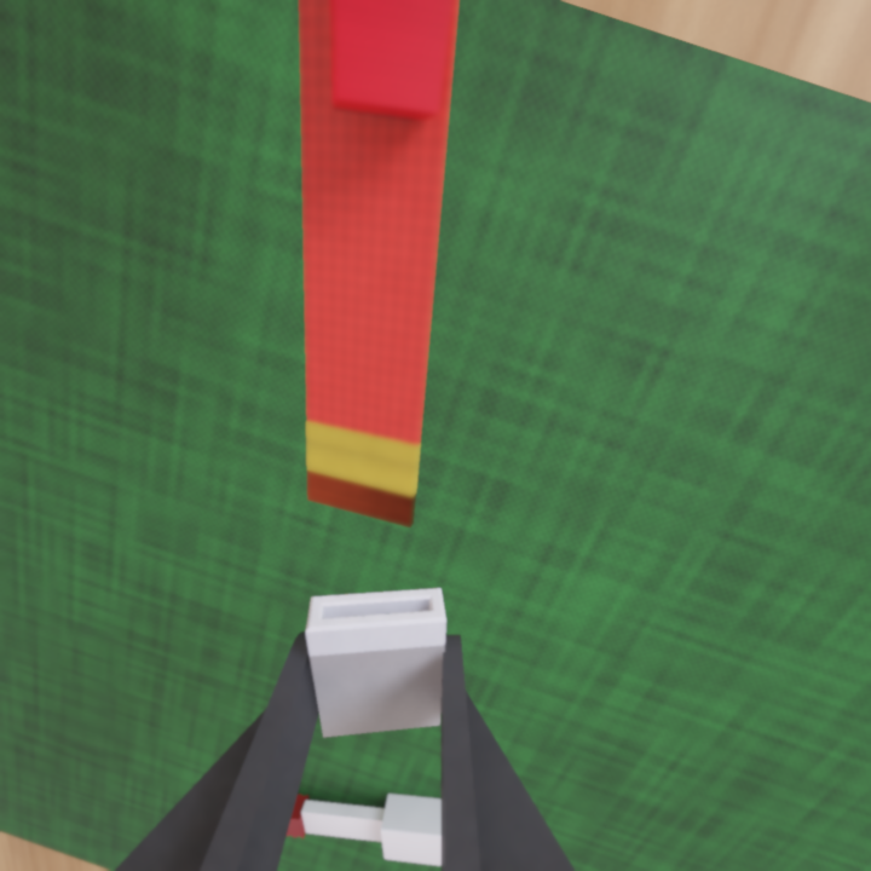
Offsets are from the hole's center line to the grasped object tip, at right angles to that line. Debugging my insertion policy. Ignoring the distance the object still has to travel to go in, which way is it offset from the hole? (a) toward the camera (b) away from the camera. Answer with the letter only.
b
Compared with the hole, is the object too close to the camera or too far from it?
Too far
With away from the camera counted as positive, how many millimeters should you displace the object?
-1.2 mm
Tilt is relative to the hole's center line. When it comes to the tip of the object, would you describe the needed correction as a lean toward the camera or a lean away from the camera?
Away
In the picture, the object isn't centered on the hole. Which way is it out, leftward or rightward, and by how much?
Leftward, 1.5 mm
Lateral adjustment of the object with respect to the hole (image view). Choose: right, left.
Right
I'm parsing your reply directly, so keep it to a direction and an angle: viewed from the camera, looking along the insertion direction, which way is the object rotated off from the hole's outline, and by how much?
clockwise 25°
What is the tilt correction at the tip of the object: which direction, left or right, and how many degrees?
Right, 5°
